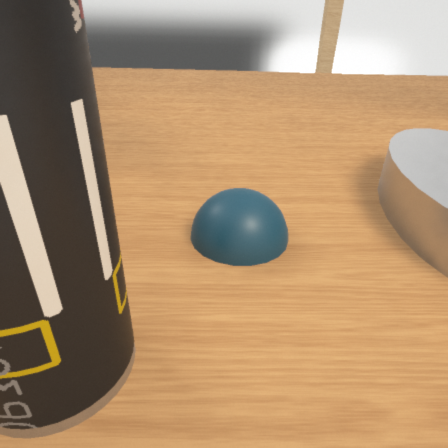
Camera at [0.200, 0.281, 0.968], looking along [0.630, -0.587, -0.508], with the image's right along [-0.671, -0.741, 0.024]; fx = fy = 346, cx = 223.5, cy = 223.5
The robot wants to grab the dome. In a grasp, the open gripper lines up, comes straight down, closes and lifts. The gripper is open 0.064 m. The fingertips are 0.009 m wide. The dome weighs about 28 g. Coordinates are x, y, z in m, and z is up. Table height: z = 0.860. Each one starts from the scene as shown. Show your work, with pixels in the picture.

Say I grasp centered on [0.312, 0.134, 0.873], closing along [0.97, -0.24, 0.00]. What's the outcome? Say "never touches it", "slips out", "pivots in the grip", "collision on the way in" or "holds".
Open fingertips: [249, 187] and [313, 233]
Their height above the table: 0.013 m
Way in: clear.
The fingers overlap it by 0.005 m from their tips.
They meet a corner or a slope.
That's too steep for friction to hold.
Answer: slips out

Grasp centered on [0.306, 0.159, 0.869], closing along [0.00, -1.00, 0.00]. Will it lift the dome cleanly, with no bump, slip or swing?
Open fingertips: [210, 252] and [292, 212]
Their height above the table: 0.009 m
Way in: clear.
The fingers overlap it by 0.018 m from their tips.
Width at the pads: 0.049 m
Once gripped, the pads press on it about 30° from head-on.
Weight: about 28 g
Center of mass: [240, 220], 0.012 m horizontally from the middle of where it's gripped
The pads can hold that.
Answer: Yes.
